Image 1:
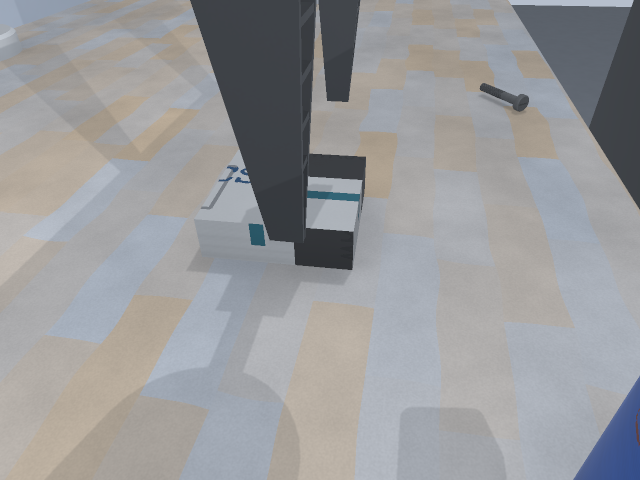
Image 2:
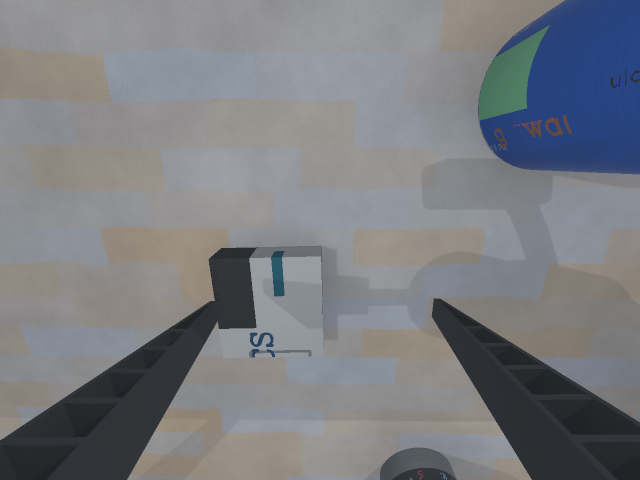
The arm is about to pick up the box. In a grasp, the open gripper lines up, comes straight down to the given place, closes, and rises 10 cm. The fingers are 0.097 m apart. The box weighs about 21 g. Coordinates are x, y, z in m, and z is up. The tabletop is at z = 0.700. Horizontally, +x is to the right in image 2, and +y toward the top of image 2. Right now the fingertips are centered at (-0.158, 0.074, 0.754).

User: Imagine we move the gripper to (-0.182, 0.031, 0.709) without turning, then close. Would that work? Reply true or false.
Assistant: true

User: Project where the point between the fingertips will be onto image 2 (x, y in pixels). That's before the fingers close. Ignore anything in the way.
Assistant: (287, 331)

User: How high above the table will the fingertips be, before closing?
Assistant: 0.009 m

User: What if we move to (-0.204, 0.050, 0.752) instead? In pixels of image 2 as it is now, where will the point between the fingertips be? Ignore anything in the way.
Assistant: (228, 351)

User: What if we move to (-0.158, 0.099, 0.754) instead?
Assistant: (324, 256)

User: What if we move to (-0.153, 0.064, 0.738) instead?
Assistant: (333, 311)

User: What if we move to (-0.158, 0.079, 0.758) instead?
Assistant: (325, 303)

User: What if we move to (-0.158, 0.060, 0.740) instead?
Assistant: (324, 318)

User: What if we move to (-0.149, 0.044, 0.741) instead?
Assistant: (341, 346)

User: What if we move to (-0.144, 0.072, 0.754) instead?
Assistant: (354, 314)
